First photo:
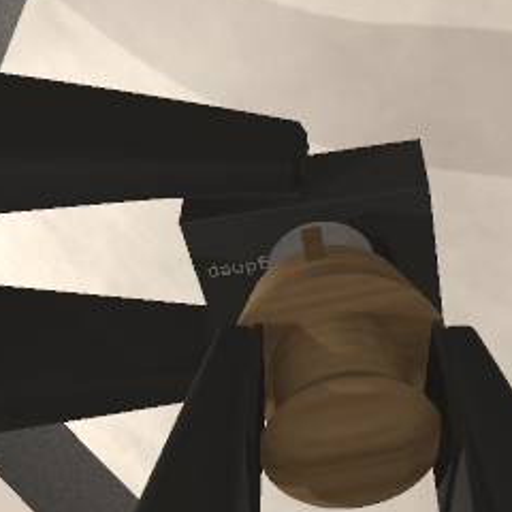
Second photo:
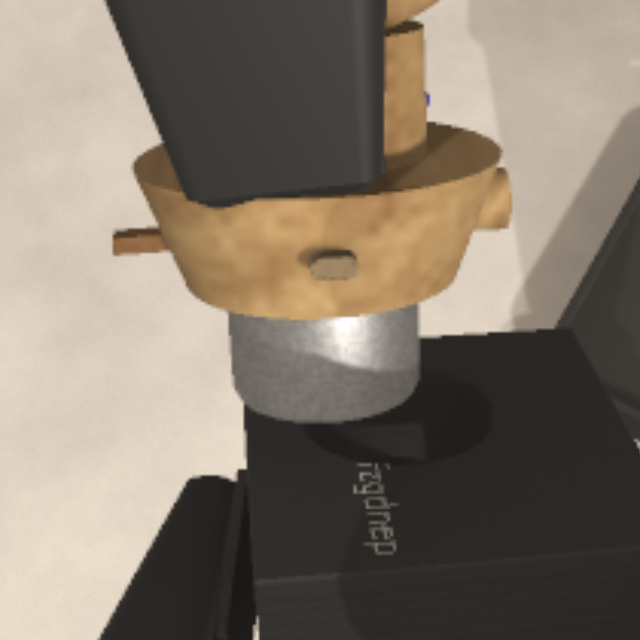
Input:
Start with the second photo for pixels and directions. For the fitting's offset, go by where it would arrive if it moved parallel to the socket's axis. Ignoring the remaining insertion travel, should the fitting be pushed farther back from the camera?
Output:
Yes.
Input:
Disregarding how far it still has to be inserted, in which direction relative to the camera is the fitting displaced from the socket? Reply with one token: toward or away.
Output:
toward
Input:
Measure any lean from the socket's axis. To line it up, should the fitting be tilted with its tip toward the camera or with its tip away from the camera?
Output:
Tilt it 5° with its tip away from the camera.
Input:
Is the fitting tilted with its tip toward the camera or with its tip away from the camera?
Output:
It's tilted 5° with its tip toward the camera.
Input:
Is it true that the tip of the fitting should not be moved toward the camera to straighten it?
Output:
Yes
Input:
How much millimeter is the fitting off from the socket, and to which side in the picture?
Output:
7.4 mm to the left
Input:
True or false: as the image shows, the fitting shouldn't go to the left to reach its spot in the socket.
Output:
True
